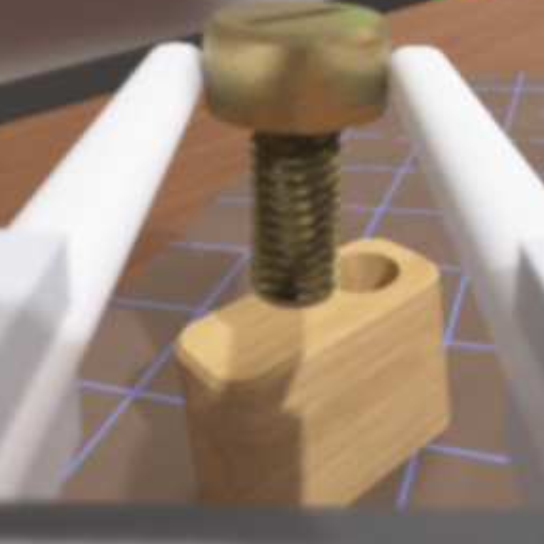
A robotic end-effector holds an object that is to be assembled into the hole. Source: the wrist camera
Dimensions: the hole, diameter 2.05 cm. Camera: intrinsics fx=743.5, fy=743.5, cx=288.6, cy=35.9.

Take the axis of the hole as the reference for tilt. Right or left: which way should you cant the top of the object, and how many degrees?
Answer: Left, 7 degrees

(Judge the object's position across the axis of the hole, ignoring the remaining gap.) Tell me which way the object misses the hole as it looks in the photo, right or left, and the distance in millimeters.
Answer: Left, 16.5 millimeters

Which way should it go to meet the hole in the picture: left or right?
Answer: Right

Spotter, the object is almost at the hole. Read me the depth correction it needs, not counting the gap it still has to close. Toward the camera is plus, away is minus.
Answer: -30.6 mm

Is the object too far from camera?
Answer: No
